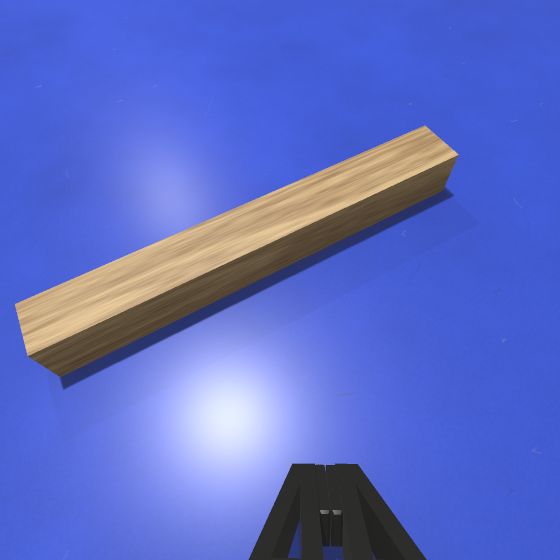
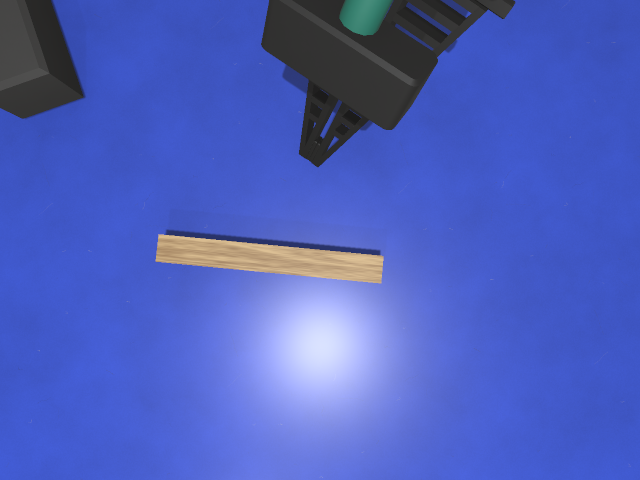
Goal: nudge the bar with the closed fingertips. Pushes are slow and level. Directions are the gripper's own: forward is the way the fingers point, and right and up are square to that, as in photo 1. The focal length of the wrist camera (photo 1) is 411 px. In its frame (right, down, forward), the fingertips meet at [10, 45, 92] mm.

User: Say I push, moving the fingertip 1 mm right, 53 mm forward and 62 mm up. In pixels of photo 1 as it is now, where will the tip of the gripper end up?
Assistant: [316, 202]

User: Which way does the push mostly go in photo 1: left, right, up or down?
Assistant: up

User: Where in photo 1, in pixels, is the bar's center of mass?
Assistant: [260, 238]

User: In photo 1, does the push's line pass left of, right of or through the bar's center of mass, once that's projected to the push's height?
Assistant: Right of it

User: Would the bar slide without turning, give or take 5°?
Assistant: No

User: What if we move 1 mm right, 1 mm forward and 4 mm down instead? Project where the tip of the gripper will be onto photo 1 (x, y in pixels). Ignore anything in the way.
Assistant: [329, 493]
